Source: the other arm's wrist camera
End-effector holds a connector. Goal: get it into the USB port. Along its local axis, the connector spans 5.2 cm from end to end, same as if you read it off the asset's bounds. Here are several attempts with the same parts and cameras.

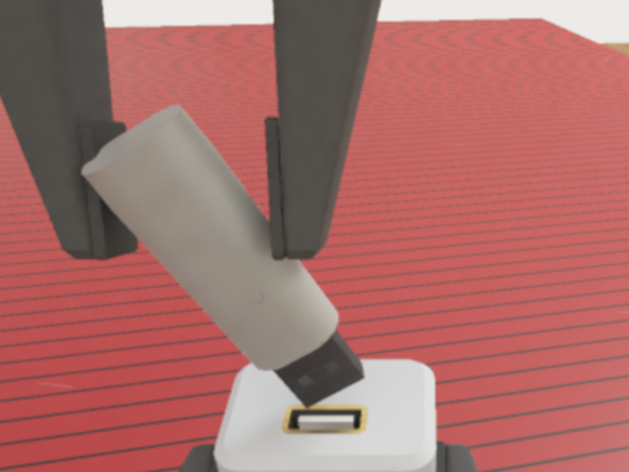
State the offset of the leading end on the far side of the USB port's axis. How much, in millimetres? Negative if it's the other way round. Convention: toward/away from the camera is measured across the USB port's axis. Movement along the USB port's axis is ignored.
4

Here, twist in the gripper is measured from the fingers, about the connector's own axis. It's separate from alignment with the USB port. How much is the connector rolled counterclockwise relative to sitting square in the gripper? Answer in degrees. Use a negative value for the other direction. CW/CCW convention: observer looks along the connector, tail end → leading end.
11

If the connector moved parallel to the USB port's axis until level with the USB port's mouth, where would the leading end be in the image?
[336, 403]

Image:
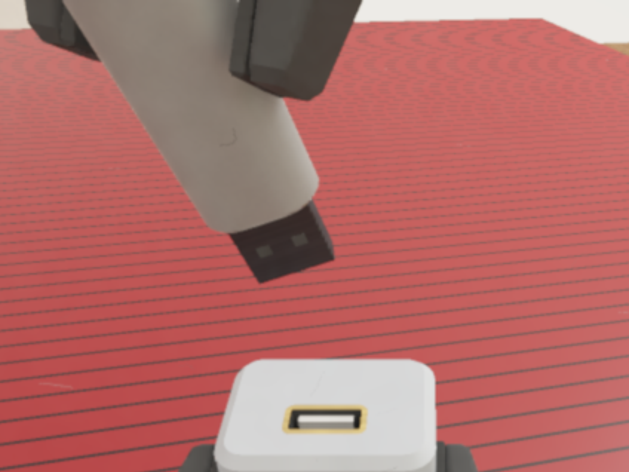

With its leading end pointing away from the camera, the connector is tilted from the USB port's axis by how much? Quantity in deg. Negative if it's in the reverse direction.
8

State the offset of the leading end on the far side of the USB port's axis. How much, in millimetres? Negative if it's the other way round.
2

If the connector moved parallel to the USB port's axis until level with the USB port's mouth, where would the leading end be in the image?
[316, 414]

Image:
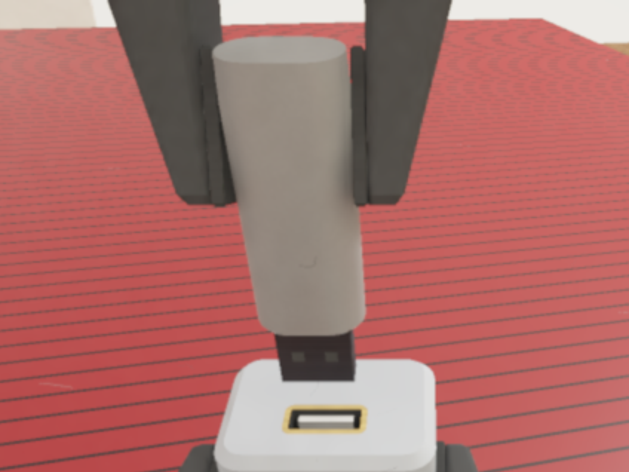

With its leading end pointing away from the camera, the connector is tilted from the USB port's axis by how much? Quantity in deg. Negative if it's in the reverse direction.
0

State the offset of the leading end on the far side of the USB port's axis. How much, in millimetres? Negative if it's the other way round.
0

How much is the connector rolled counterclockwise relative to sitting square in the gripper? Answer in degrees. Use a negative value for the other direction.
0

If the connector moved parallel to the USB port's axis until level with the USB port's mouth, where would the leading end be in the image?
[325, 419]

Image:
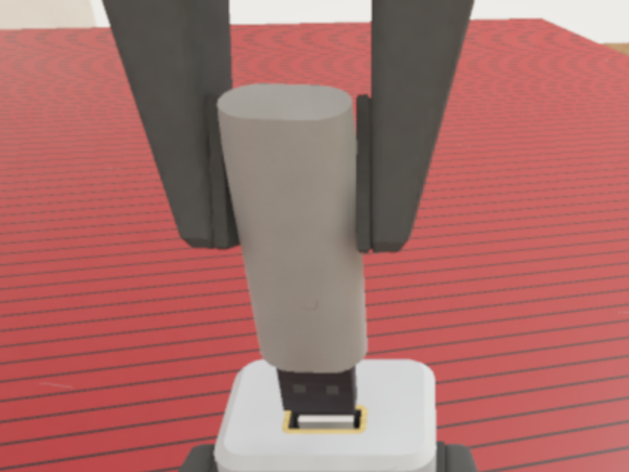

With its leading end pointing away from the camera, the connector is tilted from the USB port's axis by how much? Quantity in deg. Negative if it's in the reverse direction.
3

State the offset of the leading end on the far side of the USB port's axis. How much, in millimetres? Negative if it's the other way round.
-3

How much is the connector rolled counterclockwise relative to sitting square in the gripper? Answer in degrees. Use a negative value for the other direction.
0

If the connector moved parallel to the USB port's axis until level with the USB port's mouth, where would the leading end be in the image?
[324, 429]

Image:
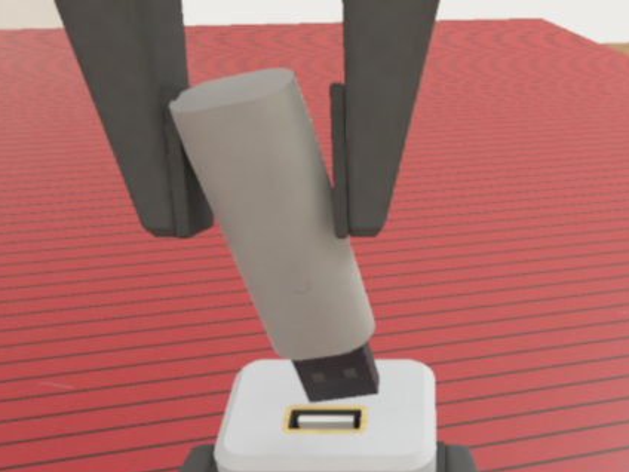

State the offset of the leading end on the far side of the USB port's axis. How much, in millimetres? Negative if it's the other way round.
-1

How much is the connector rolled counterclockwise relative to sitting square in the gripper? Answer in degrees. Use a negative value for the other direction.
-1

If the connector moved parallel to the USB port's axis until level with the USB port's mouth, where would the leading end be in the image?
[348, 421]

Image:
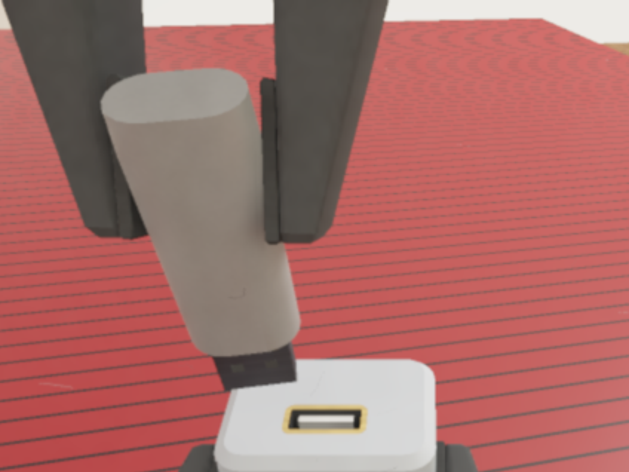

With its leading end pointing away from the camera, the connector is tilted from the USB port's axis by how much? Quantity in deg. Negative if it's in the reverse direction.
11

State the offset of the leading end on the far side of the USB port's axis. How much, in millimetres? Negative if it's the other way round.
2

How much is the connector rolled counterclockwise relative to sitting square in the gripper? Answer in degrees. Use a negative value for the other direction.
12

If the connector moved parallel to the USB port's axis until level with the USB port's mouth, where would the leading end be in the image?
[269, 419]
